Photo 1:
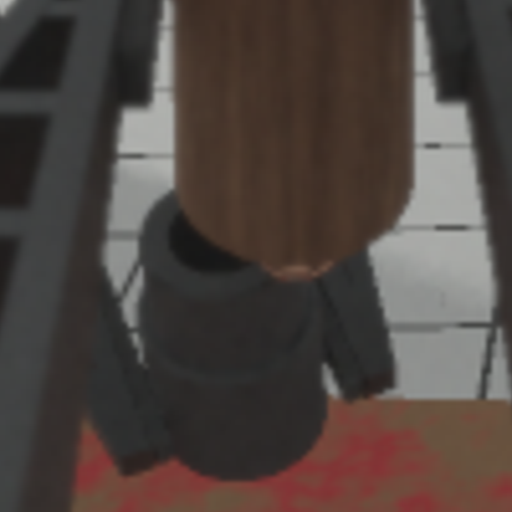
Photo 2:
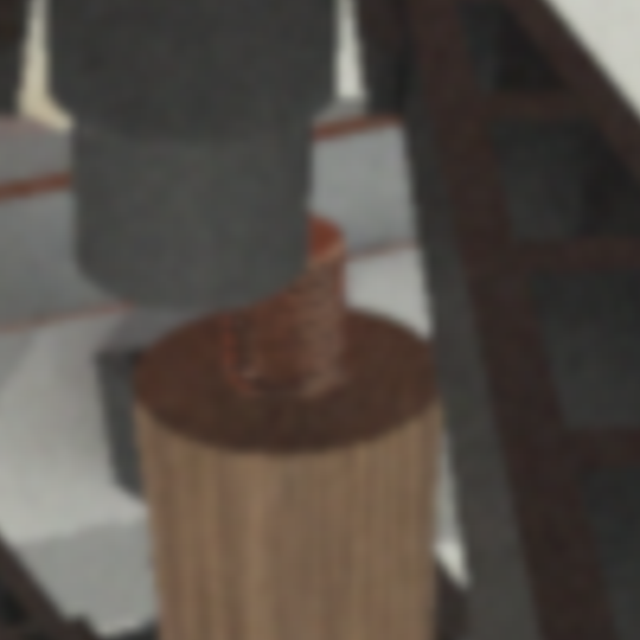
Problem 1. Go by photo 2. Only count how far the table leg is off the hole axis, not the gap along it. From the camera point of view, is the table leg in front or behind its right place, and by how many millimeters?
Behind, 5 mm
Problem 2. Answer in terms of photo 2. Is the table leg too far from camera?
Yes
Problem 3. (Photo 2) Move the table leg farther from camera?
No
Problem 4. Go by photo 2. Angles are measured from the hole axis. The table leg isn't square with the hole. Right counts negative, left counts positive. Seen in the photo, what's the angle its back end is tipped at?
-3°
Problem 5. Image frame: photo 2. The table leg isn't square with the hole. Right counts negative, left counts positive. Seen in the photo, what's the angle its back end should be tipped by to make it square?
3°
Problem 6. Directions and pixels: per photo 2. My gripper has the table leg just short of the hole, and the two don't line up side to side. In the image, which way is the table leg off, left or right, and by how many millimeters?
Right, 6 mm
